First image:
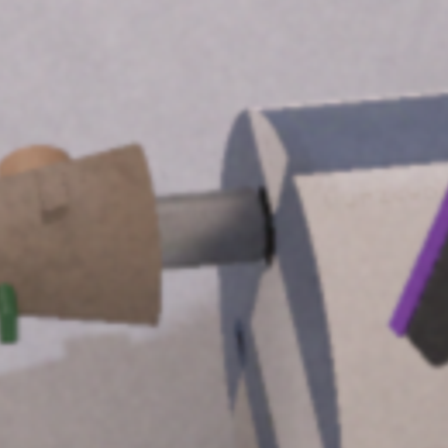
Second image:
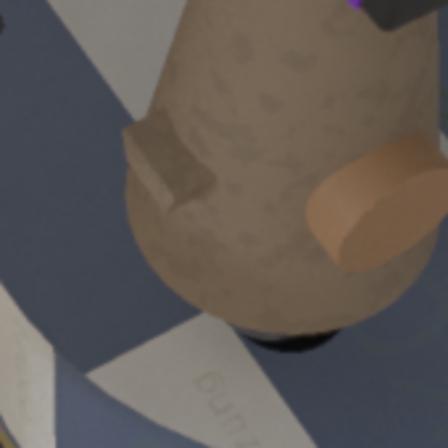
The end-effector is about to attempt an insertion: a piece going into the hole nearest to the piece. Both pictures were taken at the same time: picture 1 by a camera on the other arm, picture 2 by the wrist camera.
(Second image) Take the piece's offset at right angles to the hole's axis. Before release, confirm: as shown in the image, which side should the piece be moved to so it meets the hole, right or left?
Right
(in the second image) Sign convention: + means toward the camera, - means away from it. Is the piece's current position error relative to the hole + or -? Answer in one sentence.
The error is +.
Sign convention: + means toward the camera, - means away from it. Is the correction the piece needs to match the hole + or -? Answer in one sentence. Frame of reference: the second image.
The correction is -.
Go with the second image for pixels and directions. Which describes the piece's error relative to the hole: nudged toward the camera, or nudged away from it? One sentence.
It's nudged toward the camera.
